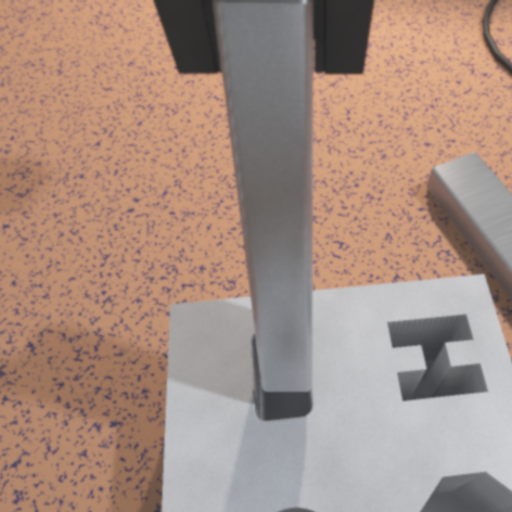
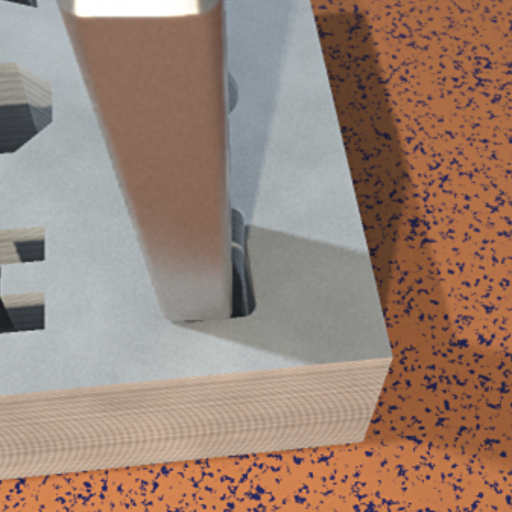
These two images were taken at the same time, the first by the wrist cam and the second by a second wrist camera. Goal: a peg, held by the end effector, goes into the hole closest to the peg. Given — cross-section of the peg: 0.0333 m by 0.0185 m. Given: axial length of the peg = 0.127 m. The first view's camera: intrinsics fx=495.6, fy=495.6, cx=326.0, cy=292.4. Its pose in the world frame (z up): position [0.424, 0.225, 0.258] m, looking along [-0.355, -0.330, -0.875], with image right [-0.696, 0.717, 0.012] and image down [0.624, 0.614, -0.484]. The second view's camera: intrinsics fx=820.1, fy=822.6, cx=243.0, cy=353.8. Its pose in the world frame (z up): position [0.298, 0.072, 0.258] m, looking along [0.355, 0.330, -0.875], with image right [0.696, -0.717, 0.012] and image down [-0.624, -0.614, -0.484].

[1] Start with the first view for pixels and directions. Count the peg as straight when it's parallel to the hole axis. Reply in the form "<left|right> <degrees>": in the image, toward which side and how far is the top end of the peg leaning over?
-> right 4
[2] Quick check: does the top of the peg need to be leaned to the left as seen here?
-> Yes.
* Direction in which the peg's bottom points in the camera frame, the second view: [0.00, 0.23, 0.97]
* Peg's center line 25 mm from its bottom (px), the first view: (286, 312)
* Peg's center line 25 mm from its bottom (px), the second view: (191, 224)
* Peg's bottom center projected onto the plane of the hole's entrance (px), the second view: (198, 273)
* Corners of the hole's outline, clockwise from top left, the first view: (251, 332), (304, 327), (313, 415), (255, 421)
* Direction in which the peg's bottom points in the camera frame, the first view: [-0.02, 0.70, 0.71]
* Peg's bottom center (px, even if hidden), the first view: (288, 356)
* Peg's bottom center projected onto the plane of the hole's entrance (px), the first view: (289, 362)
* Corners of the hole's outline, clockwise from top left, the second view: (165, 211), (241, 205), (257, 314), (175, 321)
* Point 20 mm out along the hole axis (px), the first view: (277, 352)
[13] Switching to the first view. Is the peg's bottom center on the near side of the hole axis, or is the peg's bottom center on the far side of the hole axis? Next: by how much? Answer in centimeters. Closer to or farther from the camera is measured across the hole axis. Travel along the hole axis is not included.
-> 0.3 cm to the far side
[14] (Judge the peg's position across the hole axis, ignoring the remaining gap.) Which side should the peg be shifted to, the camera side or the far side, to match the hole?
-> The camera side, 3 mm.
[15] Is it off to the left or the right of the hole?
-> right
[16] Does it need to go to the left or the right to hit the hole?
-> left
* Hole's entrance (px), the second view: (210, 261)
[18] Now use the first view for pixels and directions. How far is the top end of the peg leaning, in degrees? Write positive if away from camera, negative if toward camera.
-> +15°
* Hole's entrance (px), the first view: (281, 372)
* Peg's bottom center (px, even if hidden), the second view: (197, 261)
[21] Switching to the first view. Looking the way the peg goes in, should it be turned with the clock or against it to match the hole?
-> Against it
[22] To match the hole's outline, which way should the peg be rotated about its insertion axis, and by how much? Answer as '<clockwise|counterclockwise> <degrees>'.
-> counterclockwise 6
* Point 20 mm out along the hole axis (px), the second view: (208, 214)
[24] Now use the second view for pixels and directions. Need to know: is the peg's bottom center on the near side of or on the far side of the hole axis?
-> Near side
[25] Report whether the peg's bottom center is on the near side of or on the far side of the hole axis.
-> Near side
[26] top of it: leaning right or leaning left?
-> left
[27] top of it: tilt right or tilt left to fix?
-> right
